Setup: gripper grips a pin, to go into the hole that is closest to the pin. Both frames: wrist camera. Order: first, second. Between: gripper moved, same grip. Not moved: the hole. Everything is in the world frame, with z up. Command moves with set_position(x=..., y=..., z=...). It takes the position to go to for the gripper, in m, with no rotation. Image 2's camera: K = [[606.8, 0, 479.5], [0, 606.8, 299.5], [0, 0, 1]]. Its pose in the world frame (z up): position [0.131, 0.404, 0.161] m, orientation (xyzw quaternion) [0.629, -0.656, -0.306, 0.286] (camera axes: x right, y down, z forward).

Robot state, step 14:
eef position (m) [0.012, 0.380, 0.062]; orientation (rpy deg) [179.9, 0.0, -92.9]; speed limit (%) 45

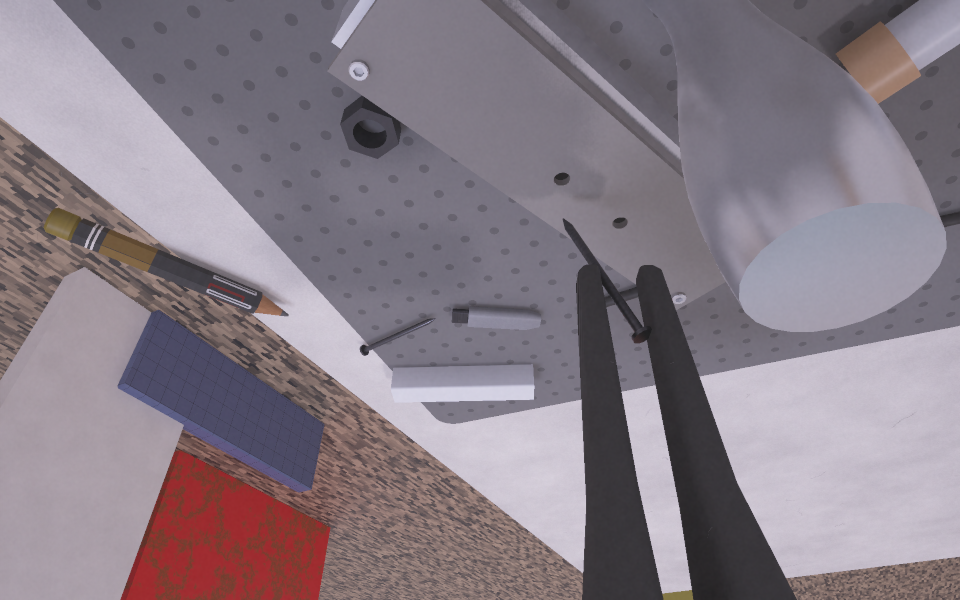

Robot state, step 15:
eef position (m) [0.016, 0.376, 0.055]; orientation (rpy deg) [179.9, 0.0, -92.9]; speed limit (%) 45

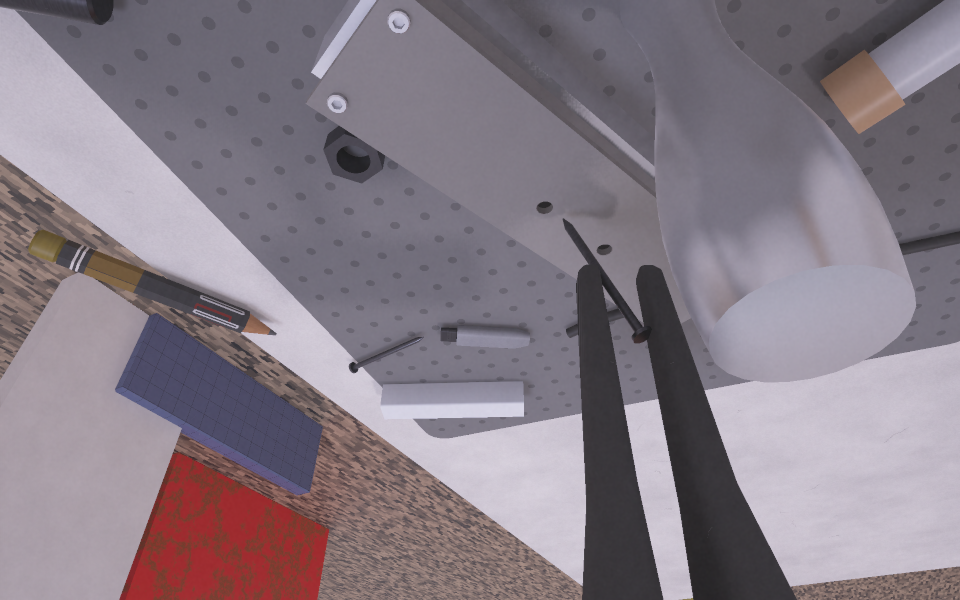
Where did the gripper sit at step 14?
[0.012, 0.380, 0.062]
